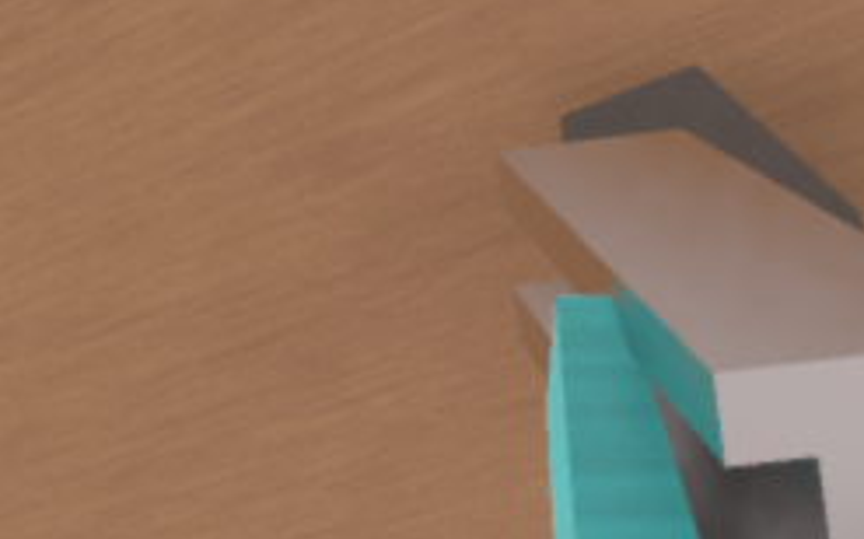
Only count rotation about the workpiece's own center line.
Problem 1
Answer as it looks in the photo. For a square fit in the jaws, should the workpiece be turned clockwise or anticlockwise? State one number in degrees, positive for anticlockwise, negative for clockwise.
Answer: -5.5
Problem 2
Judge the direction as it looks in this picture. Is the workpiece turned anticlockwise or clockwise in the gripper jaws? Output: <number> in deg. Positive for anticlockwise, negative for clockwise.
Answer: 5.5
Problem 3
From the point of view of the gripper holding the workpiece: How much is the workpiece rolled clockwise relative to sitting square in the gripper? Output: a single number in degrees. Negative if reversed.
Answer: -5.5
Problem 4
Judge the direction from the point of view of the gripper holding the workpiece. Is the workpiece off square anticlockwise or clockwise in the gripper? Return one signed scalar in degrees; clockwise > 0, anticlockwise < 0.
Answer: -5.5
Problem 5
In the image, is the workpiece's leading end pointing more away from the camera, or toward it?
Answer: Away
